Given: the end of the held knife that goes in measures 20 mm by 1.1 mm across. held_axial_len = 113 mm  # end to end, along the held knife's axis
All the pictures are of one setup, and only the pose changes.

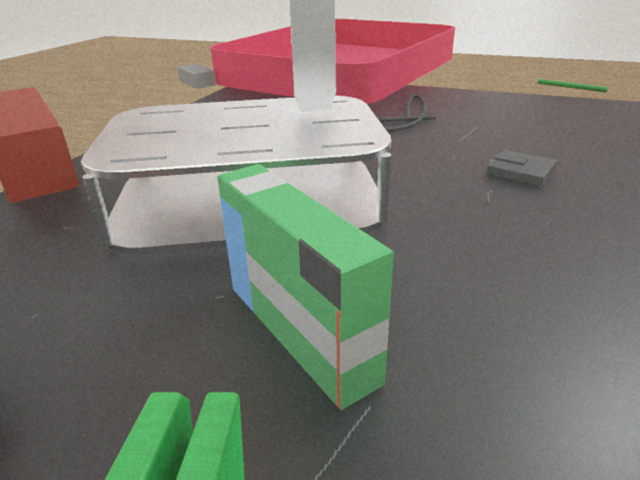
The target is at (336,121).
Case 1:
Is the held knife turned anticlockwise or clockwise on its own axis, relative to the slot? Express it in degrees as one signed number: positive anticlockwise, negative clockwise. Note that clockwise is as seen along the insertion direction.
5

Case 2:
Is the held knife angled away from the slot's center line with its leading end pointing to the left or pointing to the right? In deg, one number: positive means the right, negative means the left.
0

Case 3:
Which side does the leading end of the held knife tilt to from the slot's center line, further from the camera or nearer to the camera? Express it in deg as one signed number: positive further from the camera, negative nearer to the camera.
2

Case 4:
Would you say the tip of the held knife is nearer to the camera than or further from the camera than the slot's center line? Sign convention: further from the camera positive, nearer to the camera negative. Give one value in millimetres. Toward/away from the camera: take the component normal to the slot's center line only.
13.3

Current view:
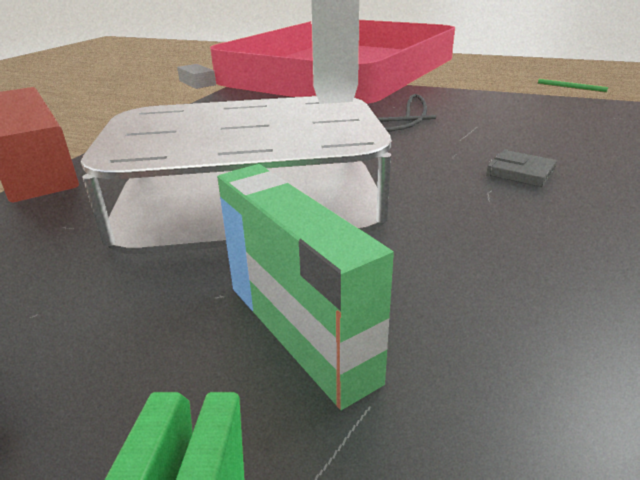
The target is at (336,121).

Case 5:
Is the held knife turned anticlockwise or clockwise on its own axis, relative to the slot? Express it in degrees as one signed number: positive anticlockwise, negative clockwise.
0

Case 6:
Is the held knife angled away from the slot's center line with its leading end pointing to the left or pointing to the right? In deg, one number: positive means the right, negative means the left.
0

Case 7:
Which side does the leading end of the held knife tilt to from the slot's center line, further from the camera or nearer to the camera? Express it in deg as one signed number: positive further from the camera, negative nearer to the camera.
0

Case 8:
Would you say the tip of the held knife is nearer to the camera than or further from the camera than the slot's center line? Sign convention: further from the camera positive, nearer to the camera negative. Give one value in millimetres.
0.0

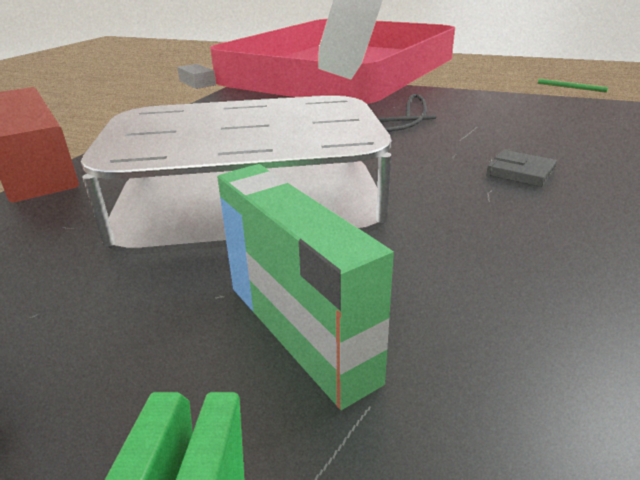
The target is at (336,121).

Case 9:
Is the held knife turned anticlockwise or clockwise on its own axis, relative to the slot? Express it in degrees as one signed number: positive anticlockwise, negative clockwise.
-7

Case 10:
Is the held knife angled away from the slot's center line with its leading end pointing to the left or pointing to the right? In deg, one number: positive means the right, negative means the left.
-19

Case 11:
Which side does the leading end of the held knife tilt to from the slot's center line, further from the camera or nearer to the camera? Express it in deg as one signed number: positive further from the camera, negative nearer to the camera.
-9

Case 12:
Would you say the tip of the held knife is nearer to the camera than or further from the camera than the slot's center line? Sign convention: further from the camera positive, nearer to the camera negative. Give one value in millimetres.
2.0

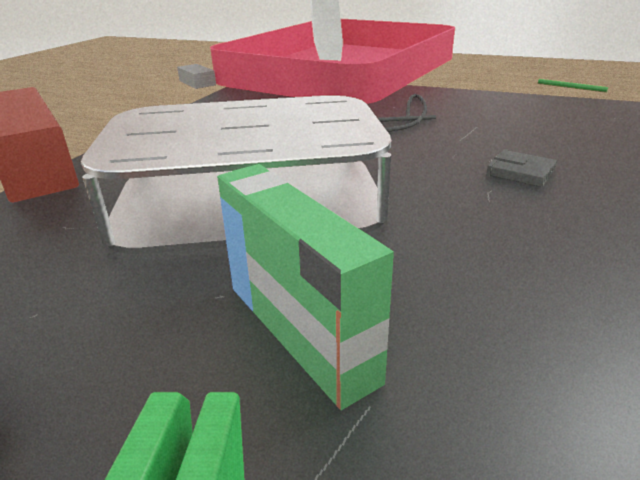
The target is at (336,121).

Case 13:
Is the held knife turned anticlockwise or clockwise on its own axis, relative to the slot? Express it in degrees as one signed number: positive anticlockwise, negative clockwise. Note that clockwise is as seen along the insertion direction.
44

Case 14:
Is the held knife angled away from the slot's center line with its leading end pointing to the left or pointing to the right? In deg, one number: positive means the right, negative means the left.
5

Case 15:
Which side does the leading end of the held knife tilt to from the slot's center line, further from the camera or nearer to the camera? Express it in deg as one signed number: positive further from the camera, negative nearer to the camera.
-19

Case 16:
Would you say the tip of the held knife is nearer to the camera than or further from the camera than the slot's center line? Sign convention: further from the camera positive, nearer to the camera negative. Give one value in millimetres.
16.2

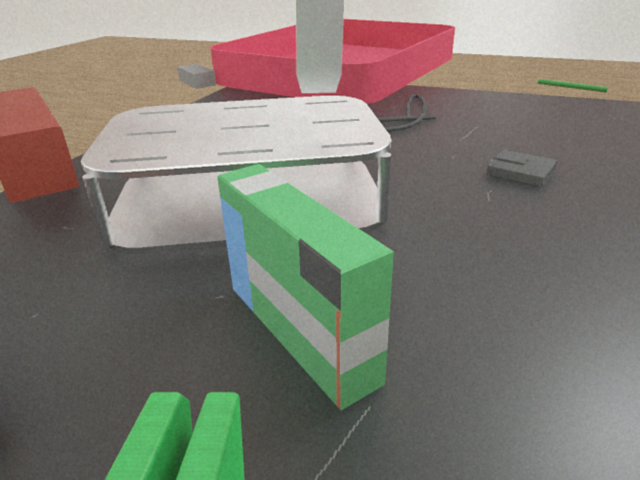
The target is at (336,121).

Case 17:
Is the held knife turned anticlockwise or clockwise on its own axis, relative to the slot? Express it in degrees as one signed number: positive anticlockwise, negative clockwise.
0

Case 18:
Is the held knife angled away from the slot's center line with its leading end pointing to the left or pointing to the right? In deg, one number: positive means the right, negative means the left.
-2

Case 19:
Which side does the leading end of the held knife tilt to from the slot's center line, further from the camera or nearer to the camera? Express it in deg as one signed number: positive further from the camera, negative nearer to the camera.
0

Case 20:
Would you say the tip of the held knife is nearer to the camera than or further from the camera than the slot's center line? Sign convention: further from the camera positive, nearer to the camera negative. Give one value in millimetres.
0.6

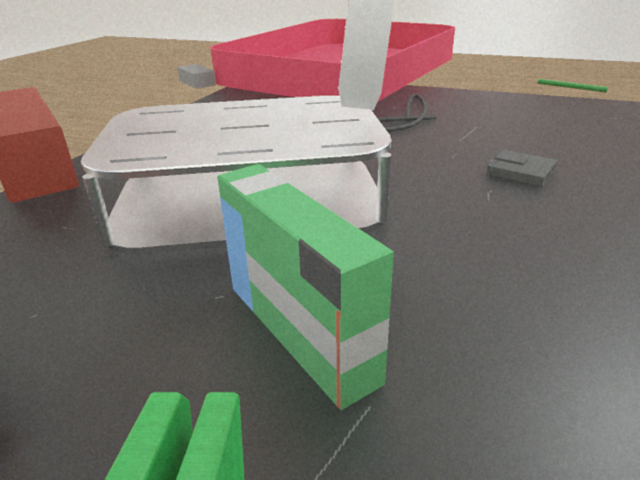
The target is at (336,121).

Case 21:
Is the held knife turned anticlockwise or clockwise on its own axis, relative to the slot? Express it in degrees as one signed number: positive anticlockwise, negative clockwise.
-5

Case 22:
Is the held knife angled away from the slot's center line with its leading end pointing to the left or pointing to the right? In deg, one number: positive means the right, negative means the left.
-7

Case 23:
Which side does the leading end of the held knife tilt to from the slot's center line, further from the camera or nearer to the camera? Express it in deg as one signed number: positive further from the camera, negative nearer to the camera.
-12

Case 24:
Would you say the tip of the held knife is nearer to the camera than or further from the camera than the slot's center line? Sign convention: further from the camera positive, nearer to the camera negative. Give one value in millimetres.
6.6

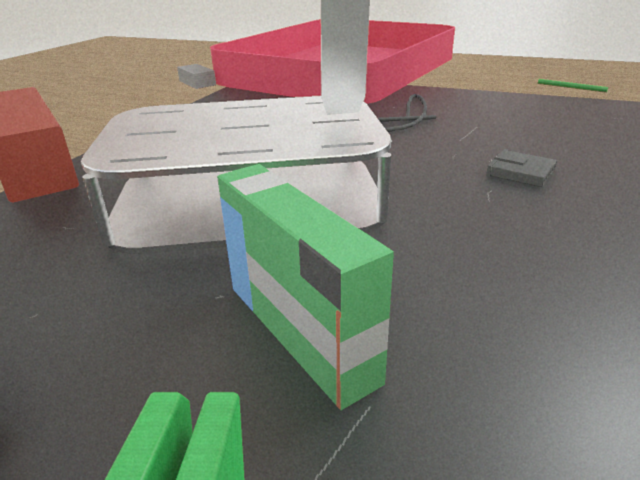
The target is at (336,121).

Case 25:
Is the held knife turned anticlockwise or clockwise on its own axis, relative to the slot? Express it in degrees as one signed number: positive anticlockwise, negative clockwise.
1

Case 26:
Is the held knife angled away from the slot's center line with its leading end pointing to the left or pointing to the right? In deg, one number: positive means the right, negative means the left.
-1

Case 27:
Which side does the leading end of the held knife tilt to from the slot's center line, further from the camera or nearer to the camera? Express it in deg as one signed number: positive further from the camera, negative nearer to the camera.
10

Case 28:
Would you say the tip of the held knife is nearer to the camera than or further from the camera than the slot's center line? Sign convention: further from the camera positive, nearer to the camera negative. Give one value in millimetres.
2.2
